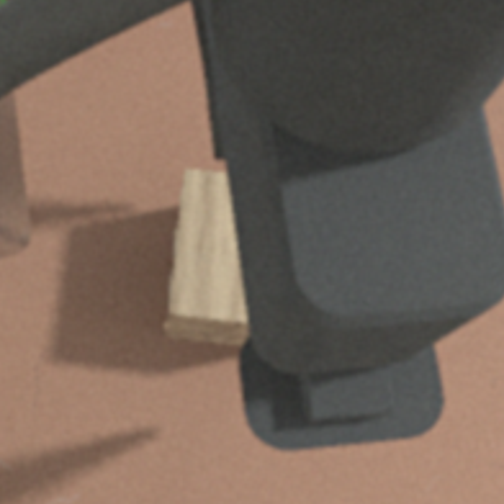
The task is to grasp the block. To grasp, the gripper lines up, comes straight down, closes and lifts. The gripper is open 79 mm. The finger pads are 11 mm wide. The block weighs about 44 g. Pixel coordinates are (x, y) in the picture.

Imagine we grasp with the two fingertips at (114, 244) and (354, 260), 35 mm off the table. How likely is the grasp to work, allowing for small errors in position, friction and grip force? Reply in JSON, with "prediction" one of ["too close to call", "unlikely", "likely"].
{"prediction": "too close to call"}
